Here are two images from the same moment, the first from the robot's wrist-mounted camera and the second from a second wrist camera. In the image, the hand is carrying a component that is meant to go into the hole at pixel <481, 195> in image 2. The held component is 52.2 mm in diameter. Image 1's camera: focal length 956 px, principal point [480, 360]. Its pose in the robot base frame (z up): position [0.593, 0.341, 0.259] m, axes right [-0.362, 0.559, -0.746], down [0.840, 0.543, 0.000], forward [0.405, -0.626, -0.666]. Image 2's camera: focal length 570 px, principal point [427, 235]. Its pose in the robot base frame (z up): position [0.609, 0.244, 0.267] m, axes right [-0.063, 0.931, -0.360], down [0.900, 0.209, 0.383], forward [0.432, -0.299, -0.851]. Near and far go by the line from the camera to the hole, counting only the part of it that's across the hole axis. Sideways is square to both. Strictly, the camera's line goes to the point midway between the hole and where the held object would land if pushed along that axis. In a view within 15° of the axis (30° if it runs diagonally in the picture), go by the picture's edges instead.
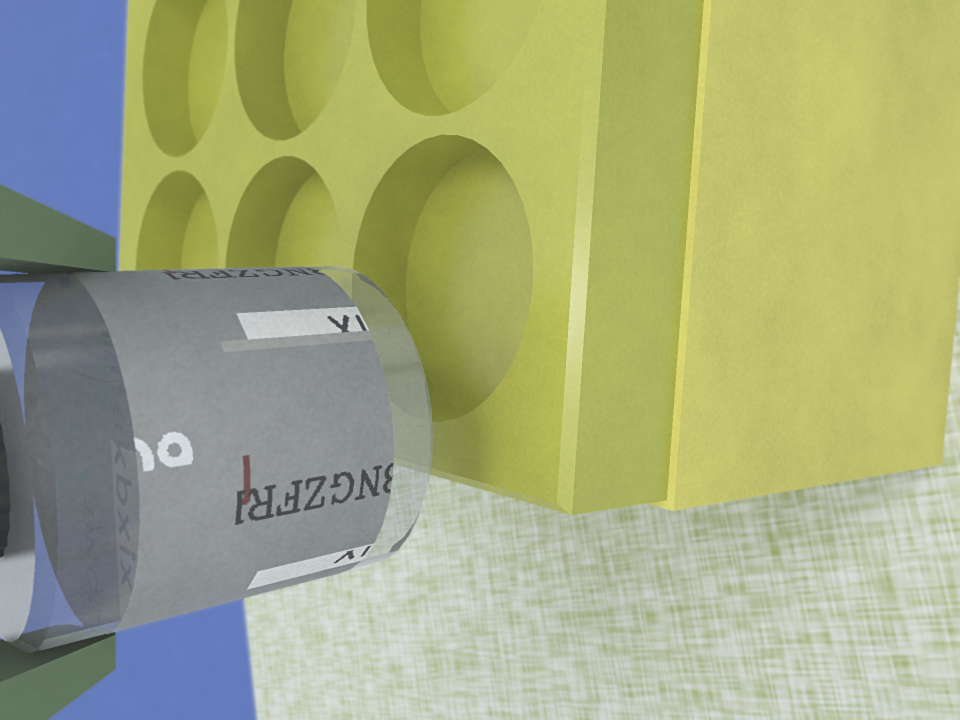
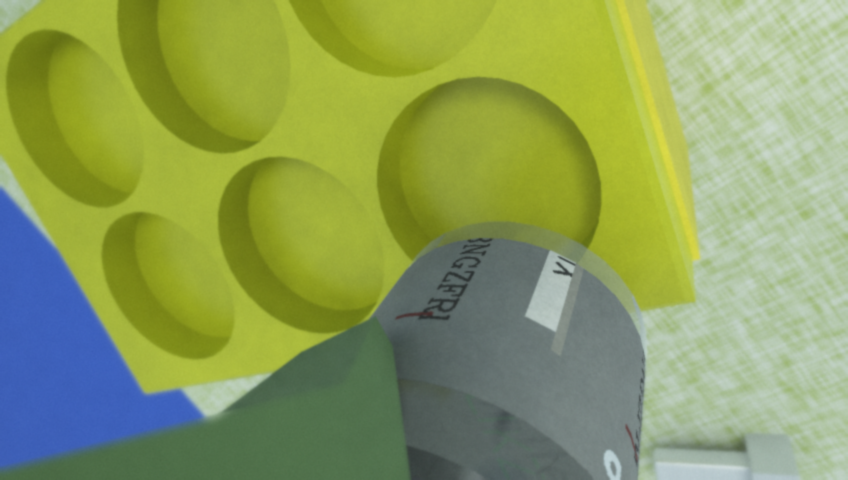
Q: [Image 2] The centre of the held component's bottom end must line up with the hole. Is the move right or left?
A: Left
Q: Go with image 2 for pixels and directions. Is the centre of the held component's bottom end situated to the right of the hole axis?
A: Yes
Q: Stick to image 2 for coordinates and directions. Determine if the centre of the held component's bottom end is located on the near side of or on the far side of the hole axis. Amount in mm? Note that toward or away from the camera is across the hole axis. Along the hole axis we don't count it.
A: Far side, 13 mm
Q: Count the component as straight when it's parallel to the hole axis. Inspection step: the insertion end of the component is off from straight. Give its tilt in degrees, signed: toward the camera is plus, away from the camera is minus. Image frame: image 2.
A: 5°
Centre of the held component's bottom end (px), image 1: [351, 414]
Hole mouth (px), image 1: [432, 279]
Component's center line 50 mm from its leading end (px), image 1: [51, 456]
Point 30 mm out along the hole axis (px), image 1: [296, 269]
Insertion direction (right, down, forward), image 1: [0.75, 0.00, 0.67]
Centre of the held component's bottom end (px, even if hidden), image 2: [516, 326]
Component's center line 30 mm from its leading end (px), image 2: [475, 431]
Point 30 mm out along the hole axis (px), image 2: [437, 246]
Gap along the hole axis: 21 mm
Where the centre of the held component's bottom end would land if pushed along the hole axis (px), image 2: [535, 283]
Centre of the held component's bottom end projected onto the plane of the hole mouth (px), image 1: [441, 410]
